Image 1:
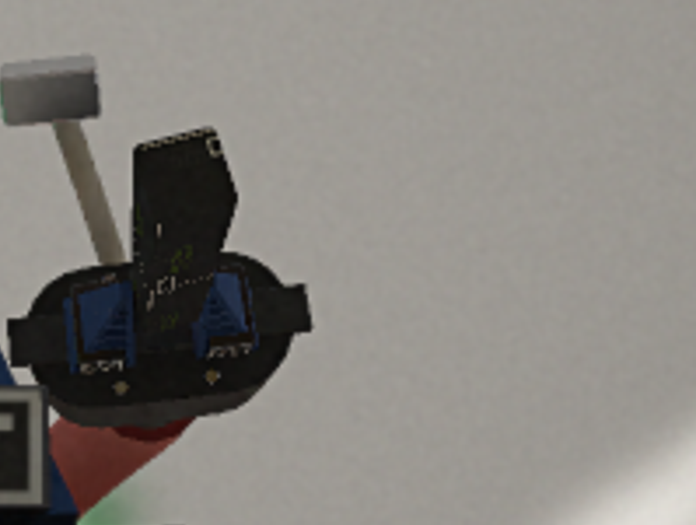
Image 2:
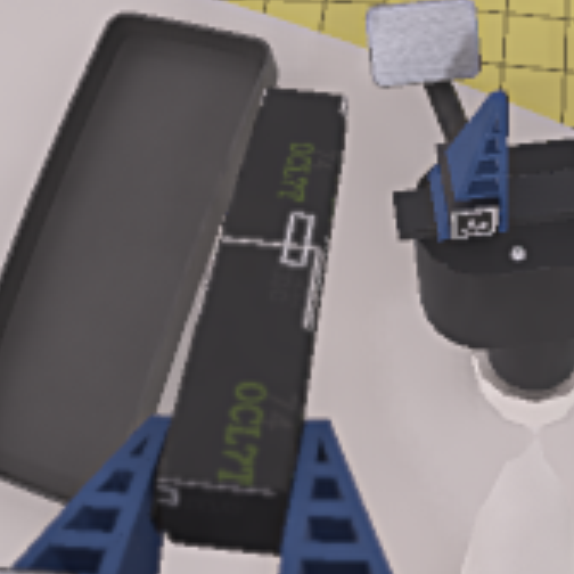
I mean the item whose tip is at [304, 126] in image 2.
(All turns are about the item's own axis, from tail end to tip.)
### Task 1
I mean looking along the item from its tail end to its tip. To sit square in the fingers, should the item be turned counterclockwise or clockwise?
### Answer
Counterclockwise
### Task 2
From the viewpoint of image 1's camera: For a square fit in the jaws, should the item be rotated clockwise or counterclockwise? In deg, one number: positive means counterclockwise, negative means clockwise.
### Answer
-8
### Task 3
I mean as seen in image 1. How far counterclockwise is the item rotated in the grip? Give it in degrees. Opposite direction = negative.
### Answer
8
